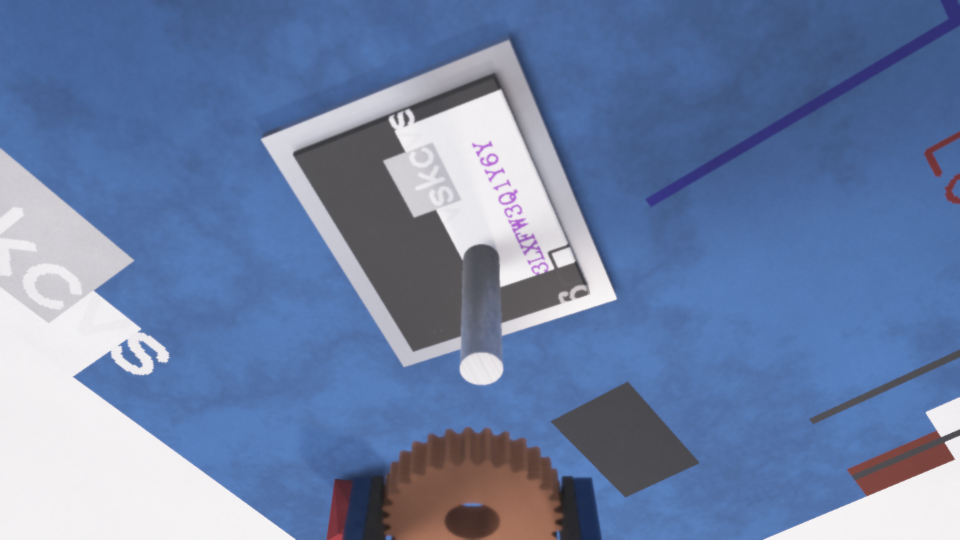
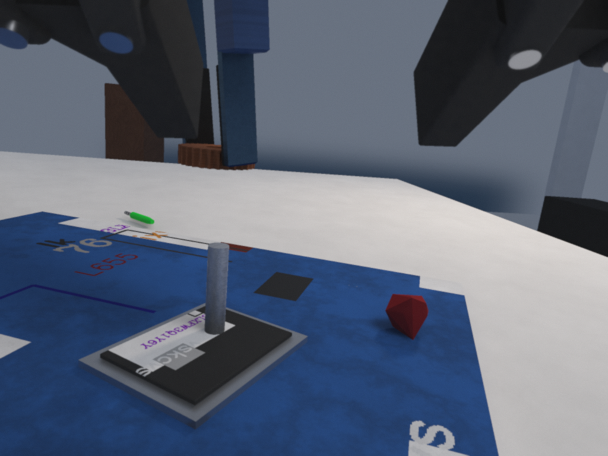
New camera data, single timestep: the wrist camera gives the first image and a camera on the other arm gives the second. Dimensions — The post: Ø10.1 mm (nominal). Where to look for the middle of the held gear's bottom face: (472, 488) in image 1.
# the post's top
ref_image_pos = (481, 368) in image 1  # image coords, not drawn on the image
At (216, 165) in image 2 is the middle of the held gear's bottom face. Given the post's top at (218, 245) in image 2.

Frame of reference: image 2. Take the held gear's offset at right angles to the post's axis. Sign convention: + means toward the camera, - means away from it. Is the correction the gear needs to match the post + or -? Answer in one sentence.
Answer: The correction is -.
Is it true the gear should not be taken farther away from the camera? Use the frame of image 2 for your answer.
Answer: No
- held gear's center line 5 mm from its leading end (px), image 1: (472, 508)
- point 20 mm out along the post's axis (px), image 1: (481, 430)
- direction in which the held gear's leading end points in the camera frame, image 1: [0.00, -0.58, 0.81]
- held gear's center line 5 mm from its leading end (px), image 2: (217, 154)
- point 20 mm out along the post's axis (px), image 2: (220, 205)
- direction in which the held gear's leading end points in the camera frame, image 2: [-0.09, 0.97, 0.23]
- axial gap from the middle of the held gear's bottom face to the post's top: 39.3 mm
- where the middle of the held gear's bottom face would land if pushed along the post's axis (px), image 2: (213, 247)
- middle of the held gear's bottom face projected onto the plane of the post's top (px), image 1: (473, 356)
